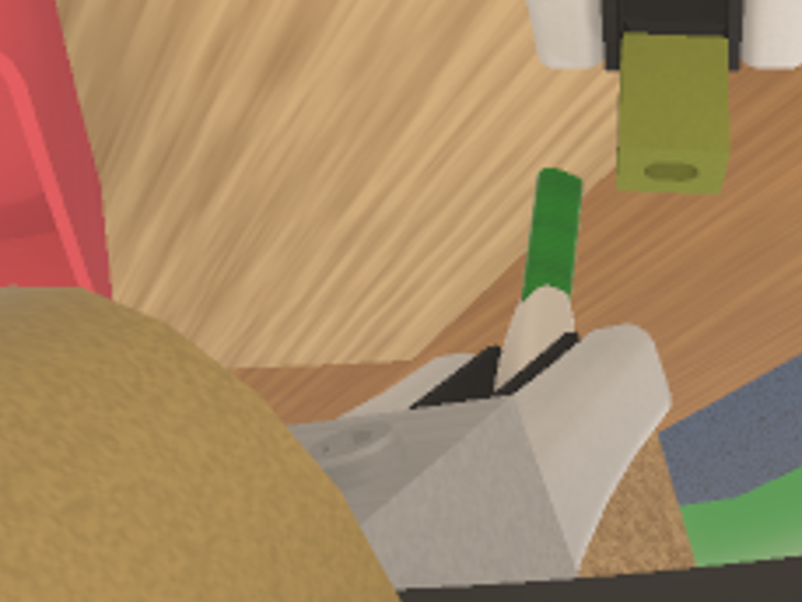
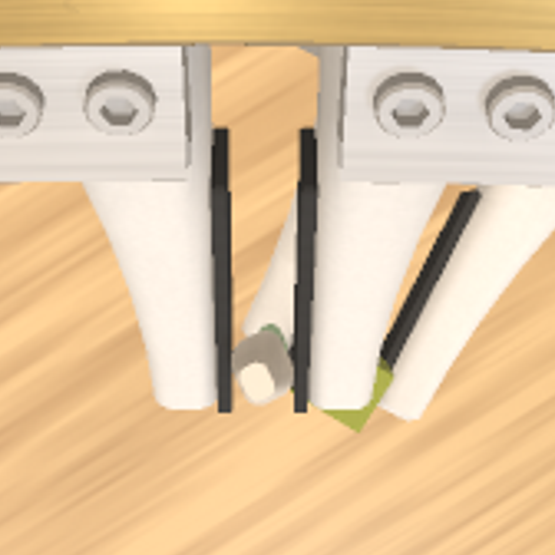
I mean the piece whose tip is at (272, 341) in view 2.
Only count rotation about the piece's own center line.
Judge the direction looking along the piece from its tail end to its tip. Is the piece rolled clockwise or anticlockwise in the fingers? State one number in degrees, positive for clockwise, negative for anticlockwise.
-26
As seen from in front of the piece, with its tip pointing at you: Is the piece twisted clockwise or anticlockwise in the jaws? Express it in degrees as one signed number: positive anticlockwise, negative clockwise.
-26
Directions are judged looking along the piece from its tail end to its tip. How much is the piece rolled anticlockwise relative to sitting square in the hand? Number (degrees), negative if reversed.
+26
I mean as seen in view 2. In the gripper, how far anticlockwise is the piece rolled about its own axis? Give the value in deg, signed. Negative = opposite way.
+26
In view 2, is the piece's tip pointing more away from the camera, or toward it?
Away
